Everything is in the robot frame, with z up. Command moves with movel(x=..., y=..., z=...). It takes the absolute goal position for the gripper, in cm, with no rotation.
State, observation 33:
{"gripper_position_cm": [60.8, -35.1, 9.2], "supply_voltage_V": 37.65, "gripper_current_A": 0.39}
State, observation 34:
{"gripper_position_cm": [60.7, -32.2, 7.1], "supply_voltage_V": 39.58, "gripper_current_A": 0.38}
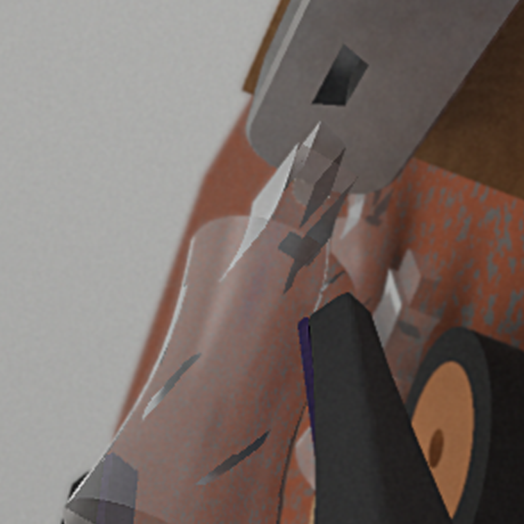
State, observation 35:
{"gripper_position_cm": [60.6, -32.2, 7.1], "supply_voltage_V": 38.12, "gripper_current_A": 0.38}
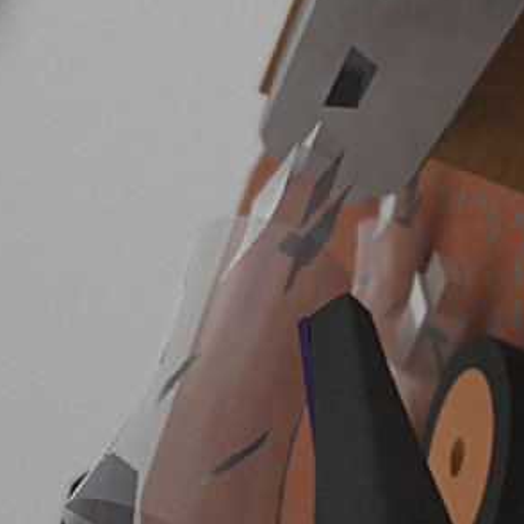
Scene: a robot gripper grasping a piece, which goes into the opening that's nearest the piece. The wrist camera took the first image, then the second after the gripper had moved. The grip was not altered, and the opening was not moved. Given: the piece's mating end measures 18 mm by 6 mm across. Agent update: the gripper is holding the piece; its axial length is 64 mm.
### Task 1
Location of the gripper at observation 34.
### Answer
[60.7, -32.2, 7.1]
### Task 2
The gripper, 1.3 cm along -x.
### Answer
movel(x=59.3, y=-32.2, z=7.1)
